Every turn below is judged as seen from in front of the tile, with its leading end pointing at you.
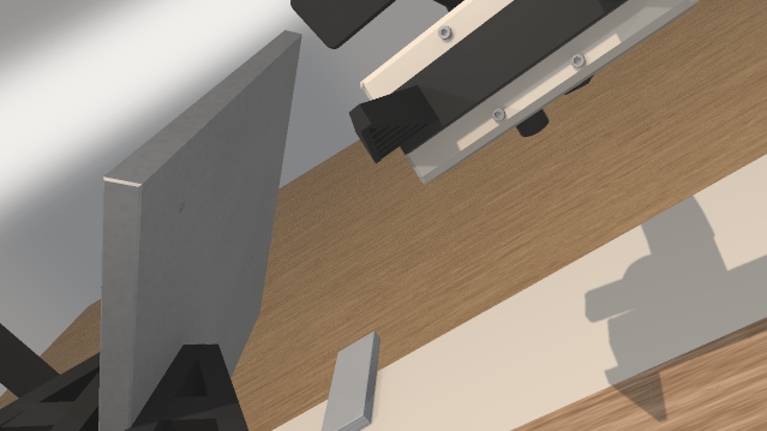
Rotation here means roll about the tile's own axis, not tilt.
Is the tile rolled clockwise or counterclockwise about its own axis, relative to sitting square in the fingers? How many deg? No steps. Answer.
counterclockwise, 14 degrees
